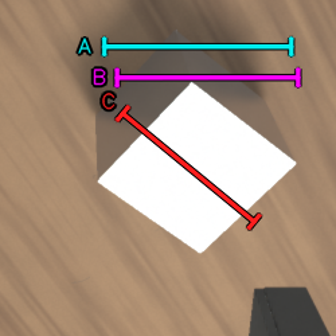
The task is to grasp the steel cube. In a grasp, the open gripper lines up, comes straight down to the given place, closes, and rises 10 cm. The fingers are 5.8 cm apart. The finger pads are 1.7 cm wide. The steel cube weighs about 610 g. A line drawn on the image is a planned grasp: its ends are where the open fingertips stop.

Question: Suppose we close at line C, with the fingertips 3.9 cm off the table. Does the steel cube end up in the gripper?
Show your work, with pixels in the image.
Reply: Open fingertips: (122, 113) and (254, 221)
Way in: clear.
The fingers overlap it by 0.4 cm from their tips.
Width at the pads: 4.3 cm
Once gripped, the pads press on it head-on.
Weight: about 610 g
Center of mass: (187, 138), 0.2 cm horizontally from the middle of where it's gripped
The pads can hold that.
Answer: Yes
